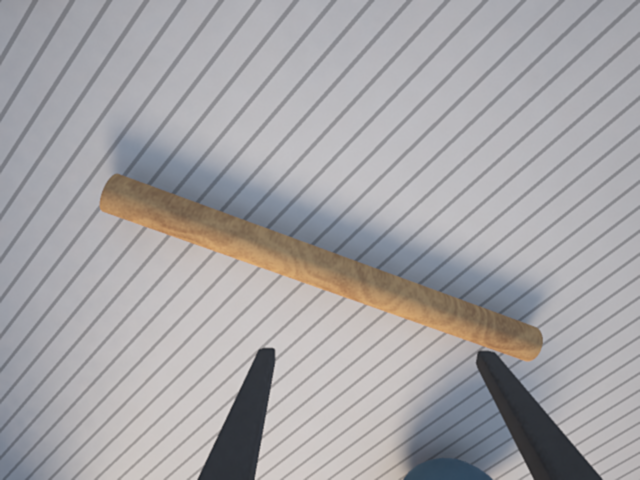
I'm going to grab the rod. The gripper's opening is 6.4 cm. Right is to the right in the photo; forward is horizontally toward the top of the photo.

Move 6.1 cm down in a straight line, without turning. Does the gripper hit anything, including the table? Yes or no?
Yes
